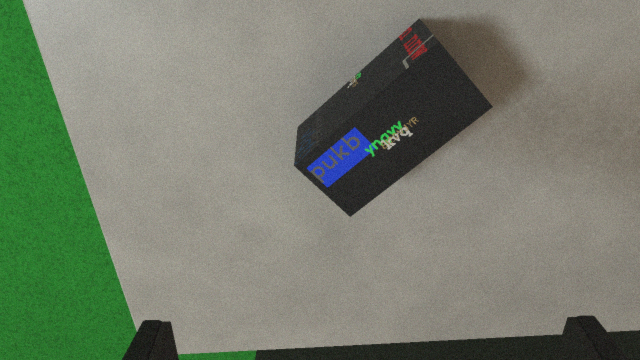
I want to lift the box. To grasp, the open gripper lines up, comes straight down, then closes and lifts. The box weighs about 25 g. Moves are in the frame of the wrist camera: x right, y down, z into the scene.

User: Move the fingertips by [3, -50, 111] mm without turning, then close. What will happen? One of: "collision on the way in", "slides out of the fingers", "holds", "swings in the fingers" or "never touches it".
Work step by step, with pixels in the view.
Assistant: Open fingertips: [255, 148] and [448, 146]
Their height above the table: 19 mm
Way in: clear.
The fingers overlap it by 21 mm from their tips.
Width at the pads: 51 mm
Once gripped, the pads press on it about 15° from head-on.
Weight: about 25 g
Center of mass: [384, 118], 19 mm horizontally from the middle of where it's gripped
The pads can hold that.
Answer: holds
